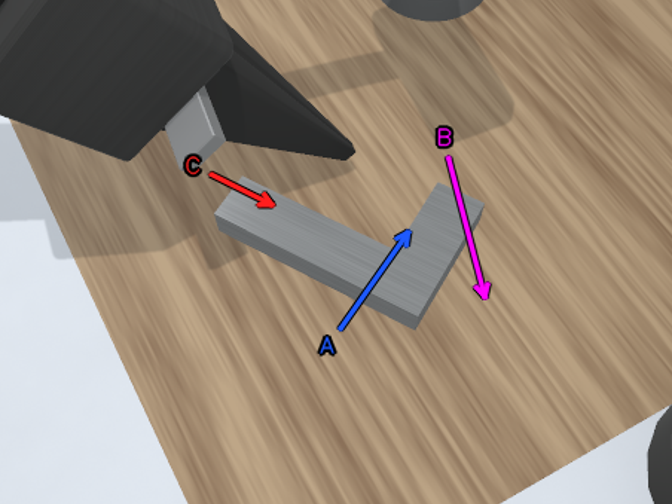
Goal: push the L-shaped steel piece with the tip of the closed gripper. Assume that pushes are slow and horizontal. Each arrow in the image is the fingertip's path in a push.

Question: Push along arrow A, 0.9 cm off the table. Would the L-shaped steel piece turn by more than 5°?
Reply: Yes.

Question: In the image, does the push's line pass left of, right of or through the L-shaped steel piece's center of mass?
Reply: Right of it

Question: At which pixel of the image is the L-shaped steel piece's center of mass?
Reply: [358, 246]

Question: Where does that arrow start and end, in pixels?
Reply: From [340, 328] to [408, 232]
